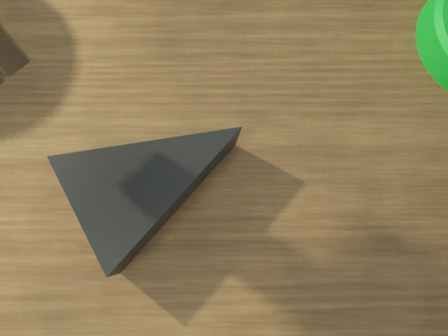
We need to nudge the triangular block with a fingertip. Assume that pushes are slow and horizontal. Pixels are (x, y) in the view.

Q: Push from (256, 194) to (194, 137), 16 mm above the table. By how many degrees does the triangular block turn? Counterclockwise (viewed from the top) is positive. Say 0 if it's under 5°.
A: 26
